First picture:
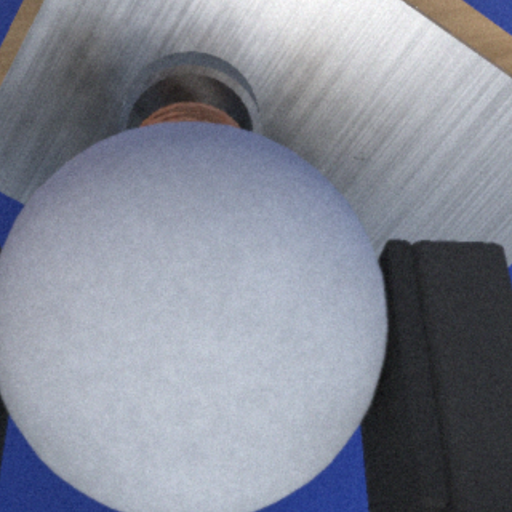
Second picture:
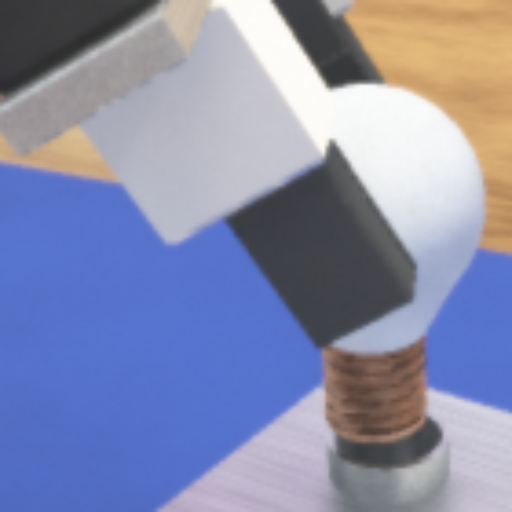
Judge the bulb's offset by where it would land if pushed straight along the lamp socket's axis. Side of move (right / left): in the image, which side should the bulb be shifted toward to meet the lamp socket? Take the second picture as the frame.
Right

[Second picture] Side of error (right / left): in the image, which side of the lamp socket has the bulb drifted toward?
Left
